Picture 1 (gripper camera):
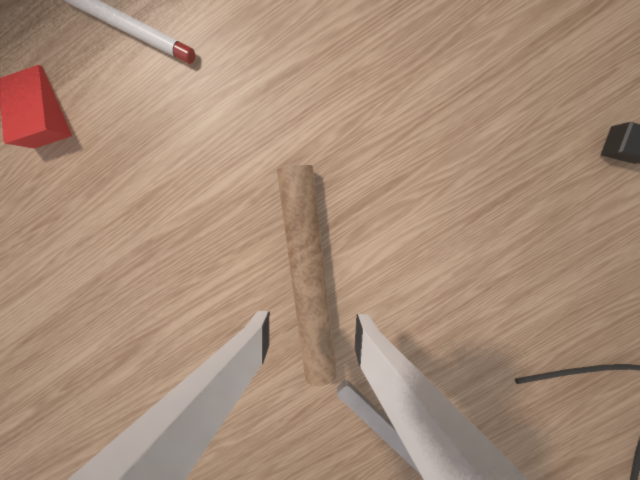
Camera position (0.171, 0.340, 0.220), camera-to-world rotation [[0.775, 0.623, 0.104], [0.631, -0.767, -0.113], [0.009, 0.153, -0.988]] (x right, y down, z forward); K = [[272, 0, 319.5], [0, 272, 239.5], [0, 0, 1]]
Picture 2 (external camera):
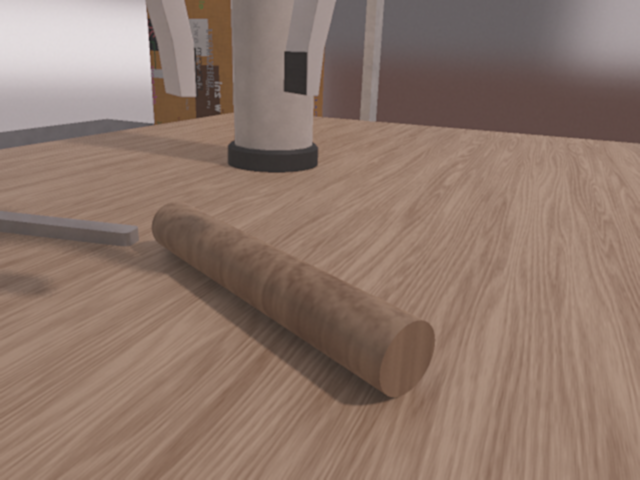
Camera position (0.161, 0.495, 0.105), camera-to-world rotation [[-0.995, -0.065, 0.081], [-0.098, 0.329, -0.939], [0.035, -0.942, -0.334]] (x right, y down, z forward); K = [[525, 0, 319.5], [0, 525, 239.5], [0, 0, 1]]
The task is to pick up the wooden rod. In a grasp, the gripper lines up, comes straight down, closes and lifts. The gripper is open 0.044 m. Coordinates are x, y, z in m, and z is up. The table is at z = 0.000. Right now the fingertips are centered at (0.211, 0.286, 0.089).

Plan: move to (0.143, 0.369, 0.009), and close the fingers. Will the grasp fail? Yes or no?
Yes

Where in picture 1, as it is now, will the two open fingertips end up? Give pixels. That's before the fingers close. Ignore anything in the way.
(283, 141) and (342, 144)

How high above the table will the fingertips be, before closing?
0.009 m
